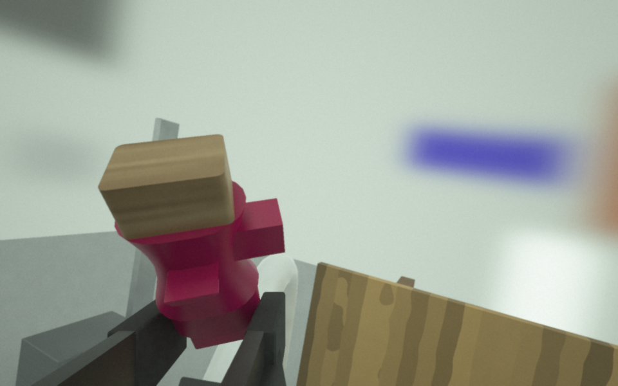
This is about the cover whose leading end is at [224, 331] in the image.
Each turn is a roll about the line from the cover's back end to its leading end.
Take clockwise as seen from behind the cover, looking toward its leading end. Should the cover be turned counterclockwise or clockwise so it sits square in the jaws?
Clockwise

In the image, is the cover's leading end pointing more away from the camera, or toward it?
Away

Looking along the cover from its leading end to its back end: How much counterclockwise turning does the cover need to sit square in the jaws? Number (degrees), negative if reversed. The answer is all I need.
12.6

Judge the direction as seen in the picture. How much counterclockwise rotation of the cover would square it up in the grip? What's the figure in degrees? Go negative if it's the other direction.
-12.6
